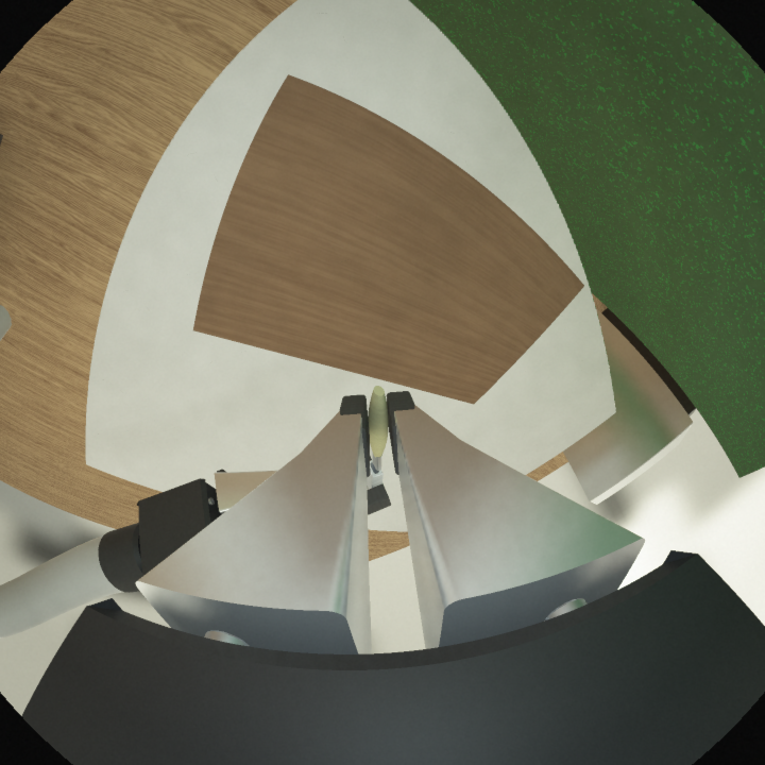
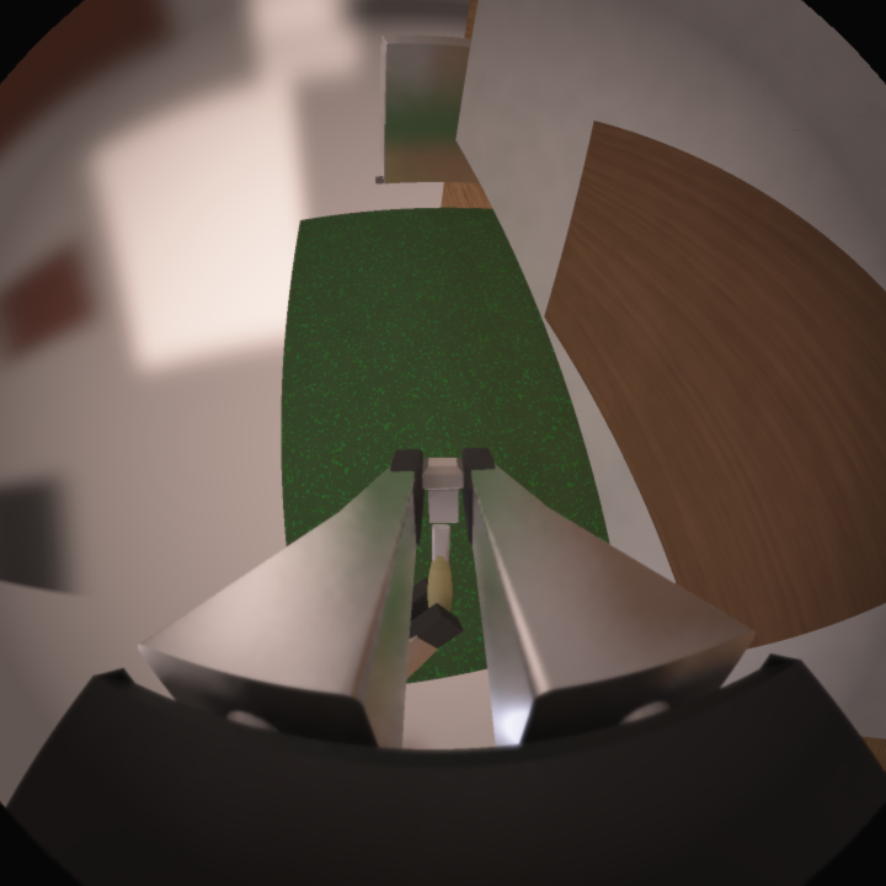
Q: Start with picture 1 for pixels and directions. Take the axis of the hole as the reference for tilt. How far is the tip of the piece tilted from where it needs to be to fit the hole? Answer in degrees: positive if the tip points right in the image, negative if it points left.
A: +2°

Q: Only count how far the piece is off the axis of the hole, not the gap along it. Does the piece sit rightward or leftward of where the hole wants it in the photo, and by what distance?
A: Rightward, 1.1 mm

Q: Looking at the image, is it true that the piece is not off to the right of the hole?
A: No

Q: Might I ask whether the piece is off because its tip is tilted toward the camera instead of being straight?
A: No

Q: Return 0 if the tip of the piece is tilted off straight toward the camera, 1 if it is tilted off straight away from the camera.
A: 1

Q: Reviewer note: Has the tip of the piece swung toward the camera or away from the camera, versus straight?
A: The tip has swung 3° away from the camera.

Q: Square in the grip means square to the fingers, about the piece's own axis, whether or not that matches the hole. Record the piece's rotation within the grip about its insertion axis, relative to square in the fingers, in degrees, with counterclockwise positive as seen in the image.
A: +23°

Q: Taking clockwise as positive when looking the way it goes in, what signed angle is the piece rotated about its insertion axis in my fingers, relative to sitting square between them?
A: -23°

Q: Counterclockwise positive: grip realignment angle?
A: -23°
